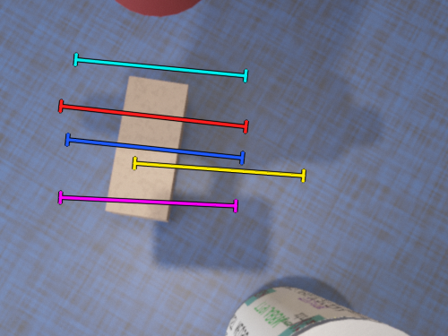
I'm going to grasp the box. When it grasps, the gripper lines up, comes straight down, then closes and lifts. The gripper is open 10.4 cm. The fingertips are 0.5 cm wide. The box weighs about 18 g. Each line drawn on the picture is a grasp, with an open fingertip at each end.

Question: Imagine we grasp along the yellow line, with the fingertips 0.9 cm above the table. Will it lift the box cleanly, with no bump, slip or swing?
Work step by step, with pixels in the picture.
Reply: Open fingertips: [134, 163] and [303, 175]
Way in: a finger hits the box at [130, 160].
Answer: No.
